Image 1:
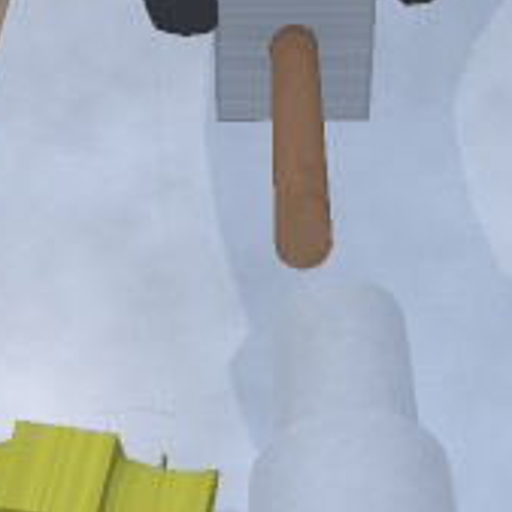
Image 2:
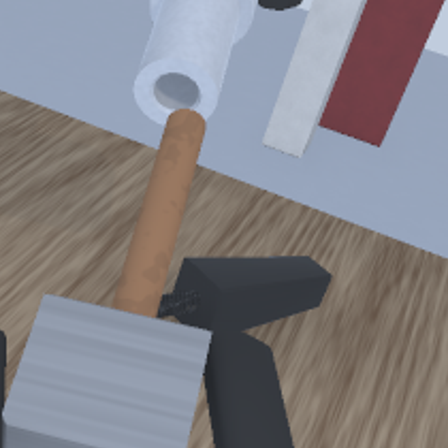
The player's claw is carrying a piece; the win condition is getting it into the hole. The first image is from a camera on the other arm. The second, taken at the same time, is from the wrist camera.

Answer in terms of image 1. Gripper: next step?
Move the piece 2.0 mm right and 2.5 mm away from the camera. Then slide it straight in.
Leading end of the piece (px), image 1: (303, 244)
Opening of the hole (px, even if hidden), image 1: (338, 333)
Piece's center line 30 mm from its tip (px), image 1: (293, 45)
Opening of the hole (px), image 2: (175, 94)
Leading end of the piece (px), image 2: (186, 124)
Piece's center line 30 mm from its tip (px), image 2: (119, 360)
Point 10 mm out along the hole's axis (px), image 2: (156, 157)
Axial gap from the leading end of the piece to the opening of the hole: 7.0 mm
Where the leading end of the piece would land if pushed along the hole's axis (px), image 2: (198, 80)
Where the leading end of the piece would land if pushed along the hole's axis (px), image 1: (306, 303)
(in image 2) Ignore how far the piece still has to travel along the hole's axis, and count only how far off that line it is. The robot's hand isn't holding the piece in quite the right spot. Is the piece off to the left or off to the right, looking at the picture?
It's off to the right.
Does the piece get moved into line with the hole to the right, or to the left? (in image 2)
left
